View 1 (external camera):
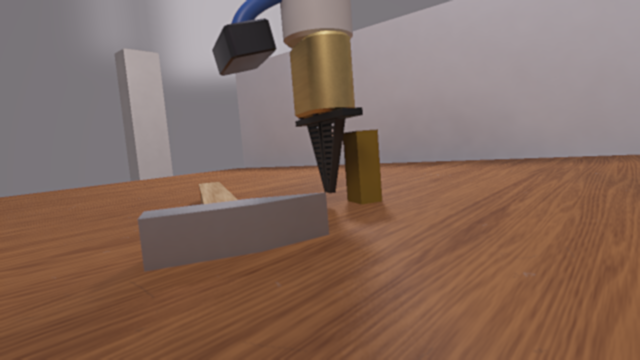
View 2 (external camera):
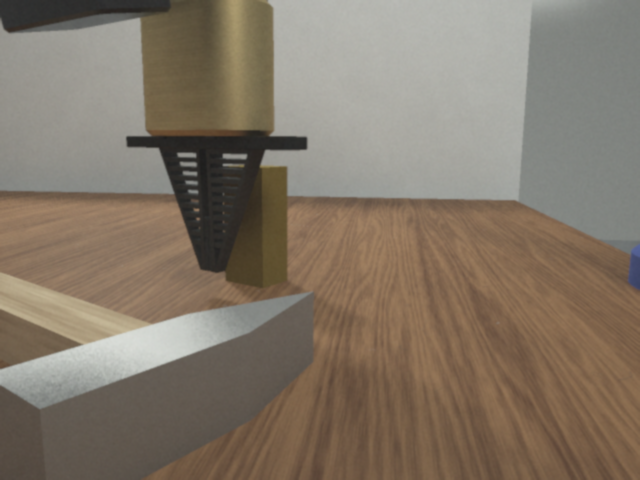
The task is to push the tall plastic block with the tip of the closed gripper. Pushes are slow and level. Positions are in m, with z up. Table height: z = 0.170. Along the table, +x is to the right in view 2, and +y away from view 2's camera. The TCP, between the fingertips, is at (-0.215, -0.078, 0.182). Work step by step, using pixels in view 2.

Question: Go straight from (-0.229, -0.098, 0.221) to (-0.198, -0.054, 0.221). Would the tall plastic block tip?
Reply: Center of mass: (255, 224)
Path: (171, 197) to (250, 189)
The push is 0.051 m up, and the edge of the base is 0.010 m past the center of mass.
Tipping takes table friction over about 0.2, and most tables have more.
Answer: Yes
